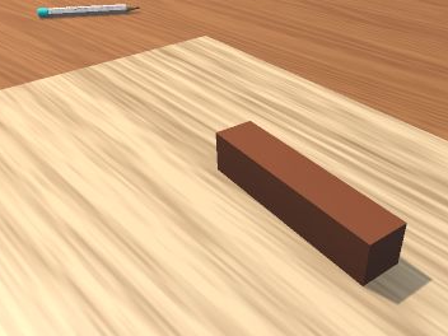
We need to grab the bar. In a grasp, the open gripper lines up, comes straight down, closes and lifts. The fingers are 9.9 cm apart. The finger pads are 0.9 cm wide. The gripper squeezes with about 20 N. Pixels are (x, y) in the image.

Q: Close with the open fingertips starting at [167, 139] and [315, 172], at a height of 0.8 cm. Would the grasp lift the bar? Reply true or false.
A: false
